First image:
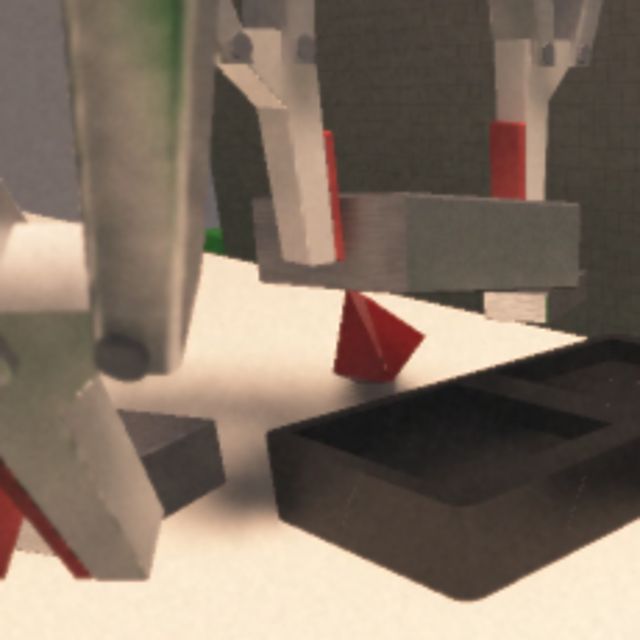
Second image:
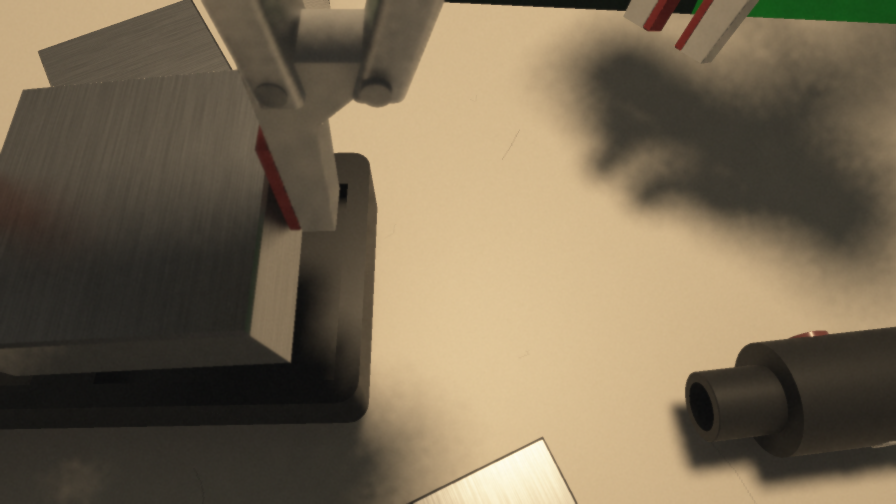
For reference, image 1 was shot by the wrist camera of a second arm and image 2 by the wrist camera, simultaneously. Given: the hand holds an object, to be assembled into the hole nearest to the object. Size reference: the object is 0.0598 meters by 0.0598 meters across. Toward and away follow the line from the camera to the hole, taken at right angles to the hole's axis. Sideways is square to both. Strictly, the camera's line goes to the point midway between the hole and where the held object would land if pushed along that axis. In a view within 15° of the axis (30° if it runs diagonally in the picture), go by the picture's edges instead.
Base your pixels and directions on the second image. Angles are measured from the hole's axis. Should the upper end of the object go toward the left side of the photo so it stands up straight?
No
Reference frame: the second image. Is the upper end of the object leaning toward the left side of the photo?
Yes
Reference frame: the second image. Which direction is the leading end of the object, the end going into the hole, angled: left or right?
right
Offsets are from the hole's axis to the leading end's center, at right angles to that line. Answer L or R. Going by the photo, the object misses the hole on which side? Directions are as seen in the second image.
L
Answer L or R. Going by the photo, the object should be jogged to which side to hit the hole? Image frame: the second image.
R
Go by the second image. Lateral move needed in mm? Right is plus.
5.7 mm
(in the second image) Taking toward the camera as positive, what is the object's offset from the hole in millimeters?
7.5 mm
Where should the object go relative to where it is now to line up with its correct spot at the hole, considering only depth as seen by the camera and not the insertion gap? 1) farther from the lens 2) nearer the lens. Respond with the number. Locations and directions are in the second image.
1
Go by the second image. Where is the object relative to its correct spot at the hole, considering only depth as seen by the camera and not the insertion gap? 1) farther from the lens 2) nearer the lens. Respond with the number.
2
